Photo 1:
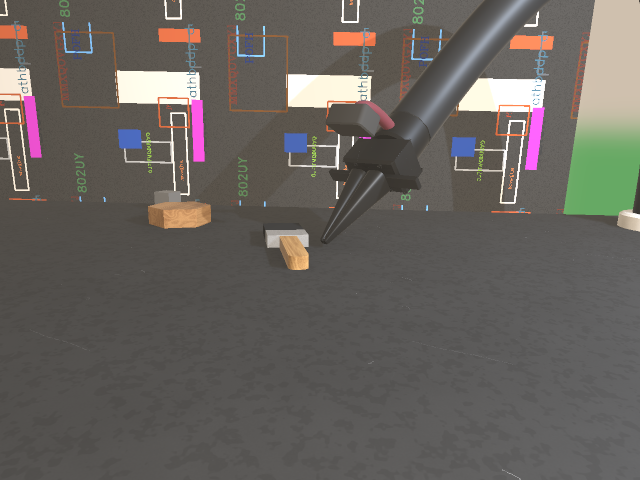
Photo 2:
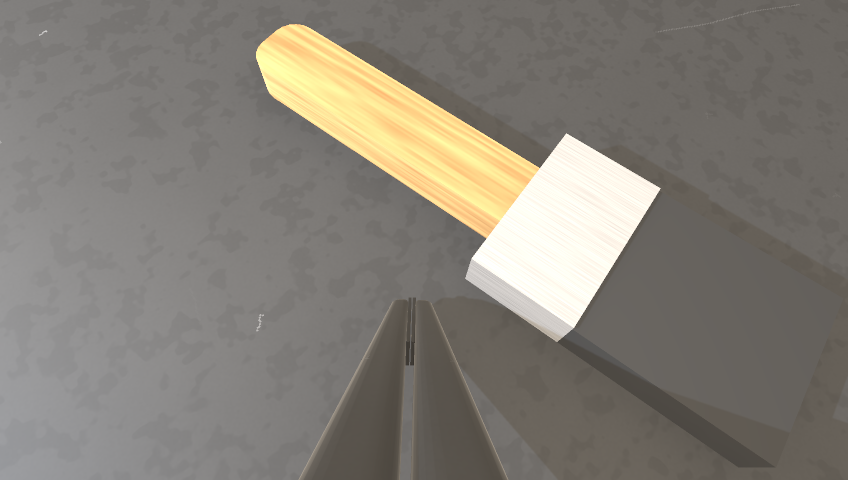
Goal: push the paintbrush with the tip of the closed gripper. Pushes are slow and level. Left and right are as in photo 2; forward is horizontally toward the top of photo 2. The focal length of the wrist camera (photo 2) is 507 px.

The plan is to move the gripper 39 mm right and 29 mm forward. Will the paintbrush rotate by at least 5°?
No.
